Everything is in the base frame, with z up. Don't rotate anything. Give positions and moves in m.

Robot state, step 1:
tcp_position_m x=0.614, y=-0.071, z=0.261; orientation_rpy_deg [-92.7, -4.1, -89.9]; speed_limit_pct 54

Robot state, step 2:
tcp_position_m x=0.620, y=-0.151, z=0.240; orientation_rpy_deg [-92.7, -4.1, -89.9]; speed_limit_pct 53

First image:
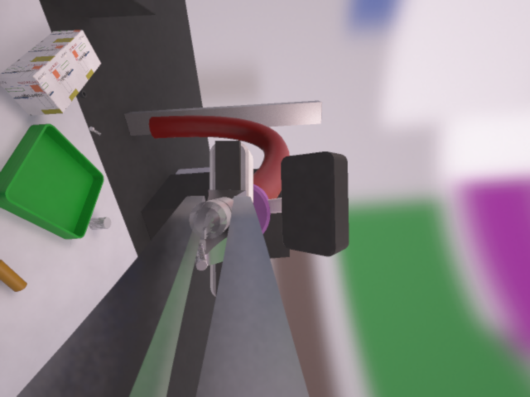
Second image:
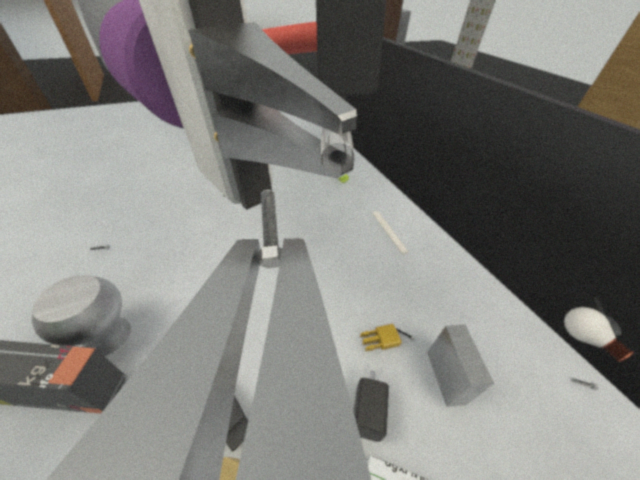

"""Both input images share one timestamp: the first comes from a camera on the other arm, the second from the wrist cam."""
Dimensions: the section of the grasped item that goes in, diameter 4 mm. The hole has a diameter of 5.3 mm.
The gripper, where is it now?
x=0.620, y=-0.151, z=0.240

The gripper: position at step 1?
x=0.614, y=-0.071, z=0.261
